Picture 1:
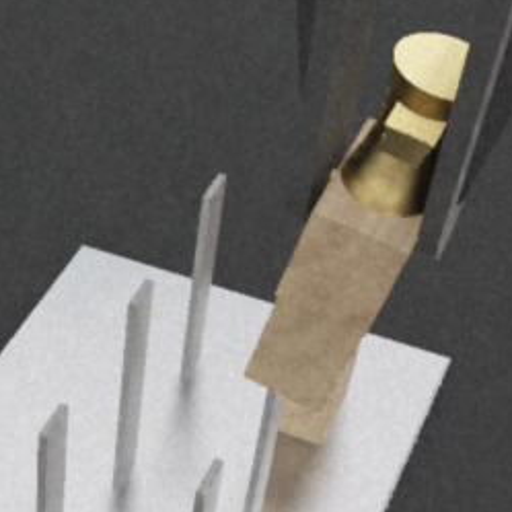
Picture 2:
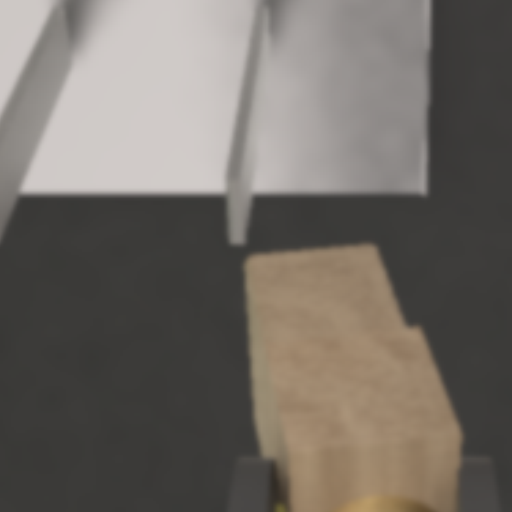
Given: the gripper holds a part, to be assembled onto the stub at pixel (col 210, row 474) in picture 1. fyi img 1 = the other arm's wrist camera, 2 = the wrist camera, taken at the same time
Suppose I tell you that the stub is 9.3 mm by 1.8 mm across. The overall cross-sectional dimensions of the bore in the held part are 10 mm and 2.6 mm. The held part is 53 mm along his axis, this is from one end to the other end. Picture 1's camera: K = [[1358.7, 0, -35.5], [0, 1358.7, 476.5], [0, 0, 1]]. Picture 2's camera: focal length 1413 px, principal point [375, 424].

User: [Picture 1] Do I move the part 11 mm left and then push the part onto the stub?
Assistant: No. Swing the part's rear end 10° left, pivoting on its leading end. Then make that move, and guide it straight on.
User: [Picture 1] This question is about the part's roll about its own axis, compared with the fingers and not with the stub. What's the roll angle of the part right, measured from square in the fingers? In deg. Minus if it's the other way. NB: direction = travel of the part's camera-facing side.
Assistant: 0
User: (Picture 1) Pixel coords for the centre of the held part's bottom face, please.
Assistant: [302, 355]
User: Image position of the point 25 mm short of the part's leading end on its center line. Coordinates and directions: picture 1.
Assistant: [362, 234]
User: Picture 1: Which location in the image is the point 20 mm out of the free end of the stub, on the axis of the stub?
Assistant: [224, 391]
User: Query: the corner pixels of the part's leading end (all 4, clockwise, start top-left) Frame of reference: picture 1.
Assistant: [285, 299], [361, 334], [319, 415], [240, 377]
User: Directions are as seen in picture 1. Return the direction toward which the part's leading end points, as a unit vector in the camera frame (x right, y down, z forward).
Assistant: [-0.14, 0.61, 0.78]
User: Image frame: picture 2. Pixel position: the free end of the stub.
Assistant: [234, 212]
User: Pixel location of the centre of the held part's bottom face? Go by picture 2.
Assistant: [313, 336]
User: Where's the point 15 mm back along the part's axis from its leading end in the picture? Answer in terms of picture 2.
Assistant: [337, 423]
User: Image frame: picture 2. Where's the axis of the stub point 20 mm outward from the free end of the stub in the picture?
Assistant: [220, 302]
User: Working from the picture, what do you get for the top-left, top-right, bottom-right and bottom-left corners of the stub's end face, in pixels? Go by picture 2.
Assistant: [226, 178], [238, 178], [242, 244], [230, 244]
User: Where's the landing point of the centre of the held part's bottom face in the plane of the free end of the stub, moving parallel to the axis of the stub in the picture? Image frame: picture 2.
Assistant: [322, 194]
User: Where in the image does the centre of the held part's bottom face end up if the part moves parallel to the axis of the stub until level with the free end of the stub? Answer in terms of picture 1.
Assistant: [273, 486]
